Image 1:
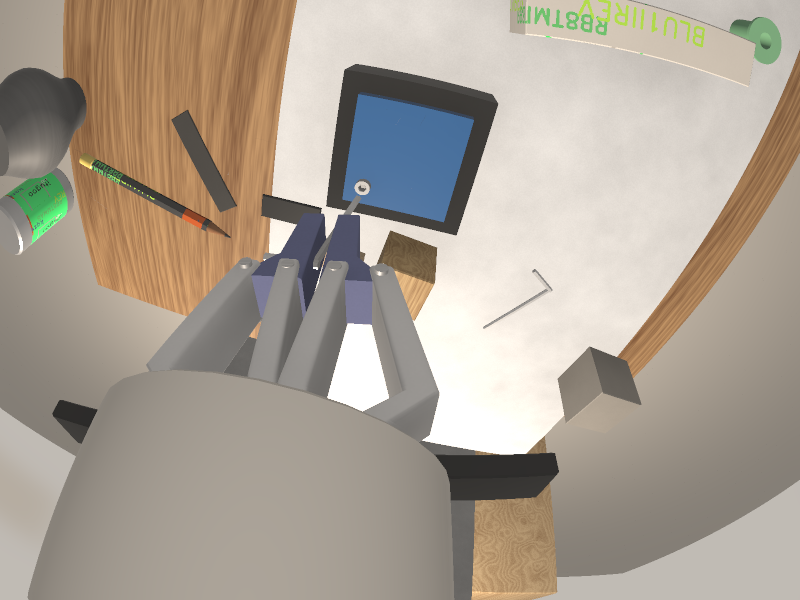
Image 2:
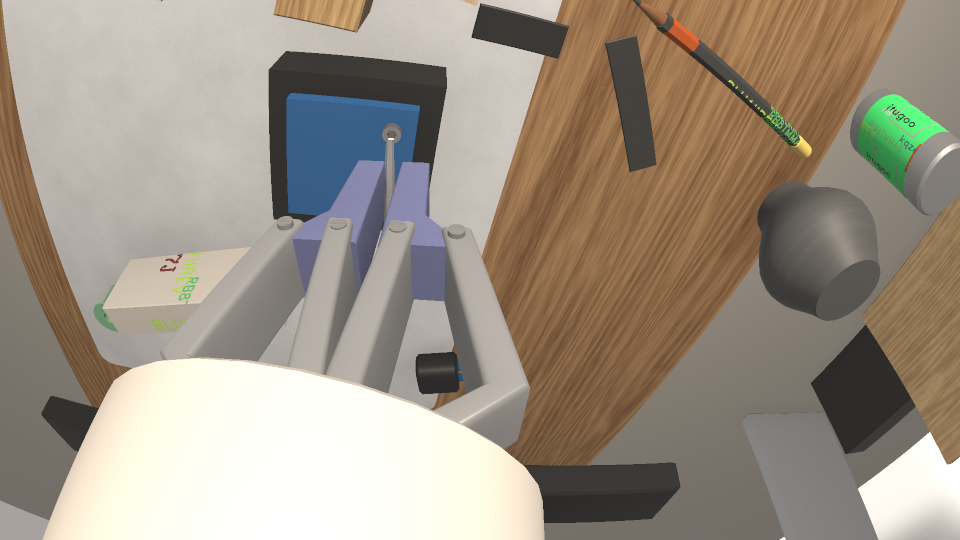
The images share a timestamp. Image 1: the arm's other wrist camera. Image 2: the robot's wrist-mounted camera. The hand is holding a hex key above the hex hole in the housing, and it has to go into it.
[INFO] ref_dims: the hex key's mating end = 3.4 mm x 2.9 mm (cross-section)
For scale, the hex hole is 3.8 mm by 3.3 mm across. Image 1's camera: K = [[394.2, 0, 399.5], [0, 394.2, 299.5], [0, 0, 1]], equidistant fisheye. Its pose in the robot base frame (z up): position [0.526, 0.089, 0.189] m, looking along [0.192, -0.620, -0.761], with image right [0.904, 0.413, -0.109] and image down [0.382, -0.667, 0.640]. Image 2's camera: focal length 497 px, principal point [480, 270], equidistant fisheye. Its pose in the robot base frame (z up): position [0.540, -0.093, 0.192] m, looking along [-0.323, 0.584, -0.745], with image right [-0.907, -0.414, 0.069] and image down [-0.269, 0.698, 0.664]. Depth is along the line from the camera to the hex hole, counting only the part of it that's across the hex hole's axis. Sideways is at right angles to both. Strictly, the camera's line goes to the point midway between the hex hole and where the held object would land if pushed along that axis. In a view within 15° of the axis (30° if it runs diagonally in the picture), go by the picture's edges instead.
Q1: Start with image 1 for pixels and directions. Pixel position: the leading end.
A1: [358, 198]

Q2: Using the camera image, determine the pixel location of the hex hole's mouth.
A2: [362, 188]

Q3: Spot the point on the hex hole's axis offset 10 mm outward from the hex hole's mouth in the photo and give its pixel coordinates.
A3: [358, 196]

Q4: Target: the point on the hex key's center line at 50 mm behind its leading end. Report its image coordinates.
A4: [323, 251]

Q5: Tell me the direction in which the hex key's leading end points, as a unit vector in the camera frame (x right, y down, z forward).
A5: [0.18, -0.62, 0.76]

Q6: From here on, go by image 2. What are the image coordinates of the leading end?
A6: [389, 143]

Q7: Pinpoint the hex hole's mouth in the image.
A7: [391, 135]

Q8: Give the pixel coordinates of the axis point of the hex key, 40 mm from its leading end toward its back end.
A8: [389, 200]

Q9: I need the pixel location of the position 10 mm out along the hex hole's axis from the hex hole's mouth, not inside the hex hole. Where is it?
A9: [389, 146]

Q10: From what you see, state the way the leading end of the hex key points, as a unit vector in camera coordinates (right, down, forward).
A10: [-0.14, -0.67, 0.73]

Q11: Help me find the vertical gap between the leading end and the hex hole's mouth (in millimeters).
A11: 9.6 mm

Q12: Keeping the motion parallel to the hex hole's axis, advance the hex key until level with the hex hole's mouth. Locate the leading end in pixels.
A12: [391, 132]

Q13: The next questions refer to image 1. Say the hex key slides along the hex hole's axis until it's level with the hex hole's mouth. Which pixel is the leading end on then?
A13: [361, 190]

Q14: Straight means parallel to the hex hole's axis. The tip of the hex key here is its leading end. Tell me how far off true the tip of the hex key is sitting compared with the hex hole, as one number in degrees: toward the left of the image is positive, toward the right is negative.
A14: -4.4°

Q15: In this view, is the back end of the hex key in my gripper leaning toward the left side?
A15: Yes

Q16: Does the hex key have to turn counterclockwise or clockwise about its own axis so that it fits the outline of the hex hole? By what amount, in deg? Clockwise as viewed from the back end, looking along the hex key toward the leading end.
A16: Hard to tell from this view: probably between 22.0° clockwise and 10.0° counterclockwise. I'd look again from closer, or from another side.

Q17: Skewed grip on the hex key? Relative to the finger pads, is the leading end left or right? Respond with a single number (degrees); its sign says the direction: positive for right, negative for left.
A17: 9.6
